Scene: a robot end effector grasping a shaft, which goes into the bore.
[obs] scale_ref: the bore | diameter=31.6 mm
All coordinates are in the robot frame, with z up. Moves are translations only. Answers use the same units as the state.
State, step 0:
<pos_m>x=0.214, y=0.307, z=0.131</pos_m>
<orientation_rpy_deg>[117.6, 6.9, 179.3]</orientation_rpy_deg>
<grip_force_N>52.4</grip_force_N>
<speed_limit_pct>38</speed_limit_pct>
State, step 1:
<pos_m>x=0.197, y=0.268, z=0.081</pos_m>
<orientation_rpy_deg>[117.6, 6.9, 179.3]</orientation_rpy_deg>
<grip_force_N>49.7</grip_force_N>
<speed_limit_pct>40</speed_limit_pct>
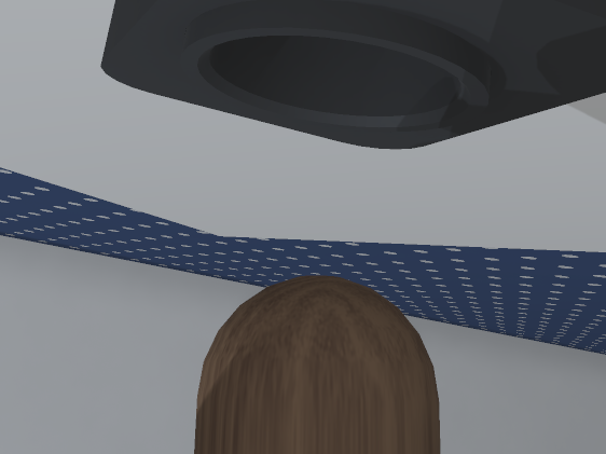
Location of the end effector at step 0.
x=0.214, y=0.307, z=0.131
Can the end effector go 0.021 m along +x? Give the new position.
x=0.218, y=0.268, z=0.081
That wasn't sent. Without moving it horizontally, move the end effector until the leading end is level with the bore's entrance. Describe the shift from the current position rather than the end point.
x=0.000, y=0.000, z=-0.022
